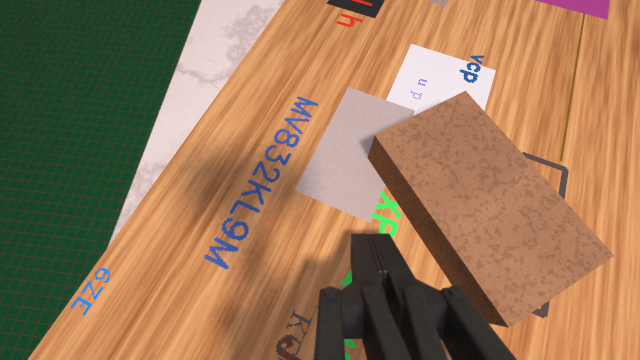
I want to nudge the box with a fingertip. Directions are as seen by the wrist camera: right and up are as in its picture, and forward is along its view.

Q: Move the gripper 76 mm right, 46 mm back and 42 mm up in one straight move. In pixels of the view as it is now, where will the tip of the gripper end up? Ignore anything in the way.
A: [601, 161]

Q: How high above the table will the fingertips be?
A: 67 mm

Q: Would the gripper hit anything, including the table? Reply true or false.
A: true
